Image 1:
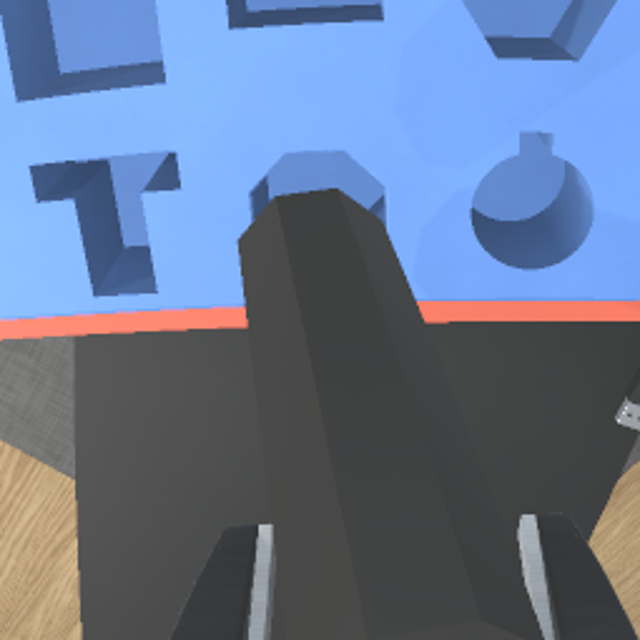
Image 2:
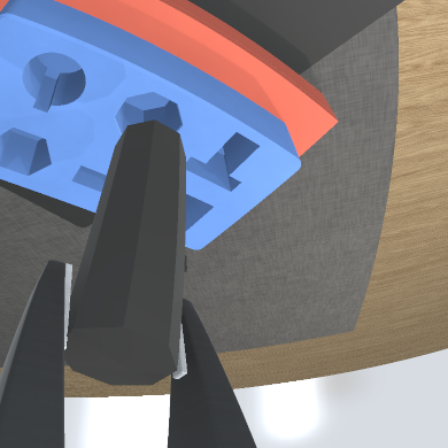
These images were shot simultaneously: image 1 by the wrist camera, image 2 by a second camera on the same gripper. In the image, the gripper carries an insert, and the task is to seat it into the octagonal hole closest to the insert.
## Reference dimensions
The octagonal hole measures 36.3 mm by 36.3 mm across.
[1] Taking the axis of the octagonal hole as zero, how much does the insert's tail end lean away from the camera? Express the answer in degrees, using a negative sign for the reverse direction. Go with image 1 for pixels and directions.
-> 5

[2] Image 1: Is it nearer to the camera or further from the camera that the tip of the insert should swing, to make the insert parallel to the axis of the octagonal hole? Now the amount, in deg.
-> further, 5 degrees

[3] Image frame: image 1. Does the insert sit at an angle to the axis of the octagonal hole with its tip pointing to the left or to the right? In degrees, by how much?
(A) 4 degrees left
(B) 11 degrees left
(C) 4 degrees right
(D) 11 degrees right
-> B

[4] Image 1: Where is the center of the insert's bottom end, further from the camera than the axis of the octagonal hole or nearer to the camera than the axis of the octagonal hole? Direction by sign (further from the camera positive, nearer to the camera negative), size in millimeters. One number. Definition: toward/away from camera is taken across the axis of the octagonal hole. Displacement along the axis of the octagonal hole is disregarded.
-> 0.2
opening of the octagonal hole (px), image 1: (319, 215)
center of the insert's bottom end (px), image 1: (312, 255)
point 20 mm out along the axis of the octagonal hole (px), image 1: (316, 244)
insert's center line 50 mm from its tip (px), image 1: (345, 381)
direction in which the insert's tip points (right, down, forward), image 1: [-0.10, -0.68, 0.73]
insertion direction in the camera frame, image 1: [0.08, -0.60, 0.80]
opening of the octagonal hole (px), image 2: (148, 120)
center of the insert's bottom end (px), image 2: (150, 151)
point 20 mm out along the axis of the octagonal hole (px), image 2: (149, 142)
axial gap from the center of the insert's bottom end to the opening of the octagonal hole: 26.9 mm
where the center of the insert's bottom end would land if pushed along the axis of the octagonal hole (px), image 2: (149, 121)
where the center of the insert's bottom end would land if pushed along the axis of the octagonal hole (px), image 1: (317, 216)
